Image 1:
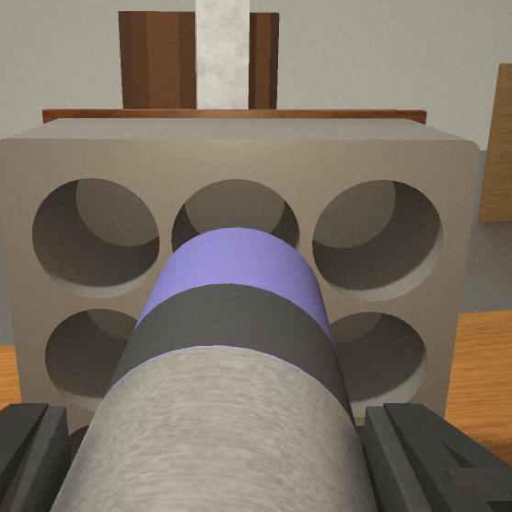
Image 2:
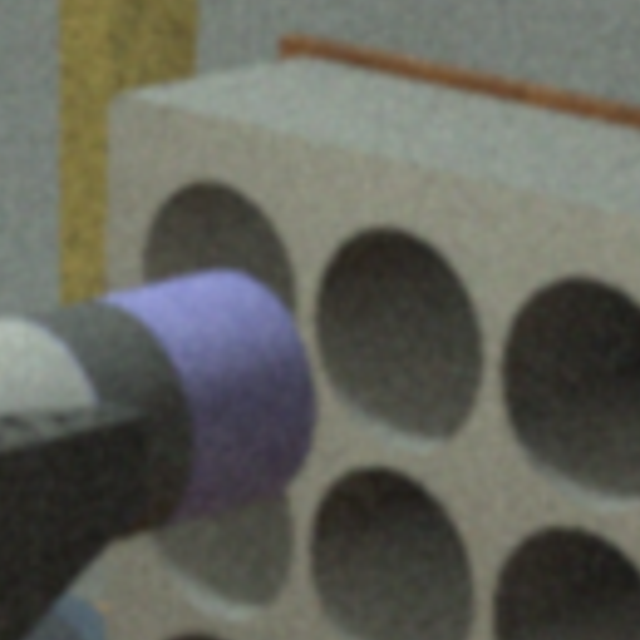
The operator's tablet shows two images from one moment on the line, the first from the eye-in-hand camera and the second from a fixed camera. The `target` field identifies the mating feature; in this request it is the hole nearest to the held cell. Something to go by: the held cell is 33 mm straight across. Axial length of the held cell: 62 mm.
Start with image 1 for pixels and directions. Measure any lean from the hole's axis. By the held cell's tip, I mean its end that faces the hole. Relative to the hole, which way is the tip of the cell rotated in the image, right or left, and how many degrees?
Right, 3 degrees
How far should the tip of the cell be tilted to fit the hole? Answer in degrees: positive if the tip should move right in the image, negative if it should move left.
-3°
